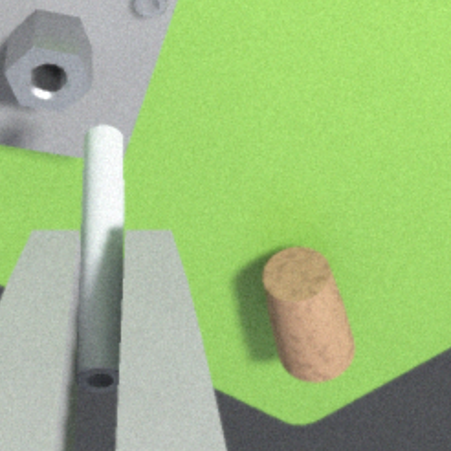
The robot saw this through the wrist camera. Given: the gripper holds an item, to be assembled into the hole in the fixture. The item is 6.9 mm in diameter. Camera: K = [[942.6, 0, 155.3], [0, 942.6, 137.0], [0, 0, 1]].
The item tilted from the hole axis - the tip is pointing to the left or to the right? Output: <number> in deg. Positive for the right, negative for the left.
+0.4

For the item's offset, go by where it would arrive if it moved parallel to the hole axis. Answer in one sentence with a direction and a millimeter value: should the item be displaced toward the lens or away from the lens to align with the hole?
It should be displaced 4 mm away from the lens.

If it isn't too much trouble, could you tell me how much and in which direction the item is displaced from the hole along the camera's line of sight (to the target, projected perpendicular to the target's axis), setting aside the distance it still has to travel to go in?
4 mm toward the camera

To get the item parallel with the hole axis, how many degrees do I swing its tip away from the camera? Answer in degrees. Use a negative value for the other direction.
+1.5
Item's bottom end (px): (103, 139)
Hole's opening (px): (48, 80)
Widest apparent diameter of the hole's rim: 37 px
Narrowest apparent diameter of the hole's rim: 29 px
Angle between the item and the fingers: 2.0 deg
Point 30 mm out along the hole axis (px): (40, 191)
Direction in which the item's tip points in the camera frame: [-0.03, -0.70, 0.71]
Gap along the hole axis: 21 mm
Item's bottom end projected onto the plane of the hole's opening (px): (103, 66)
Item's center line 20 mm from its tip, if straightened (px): (103, 223)
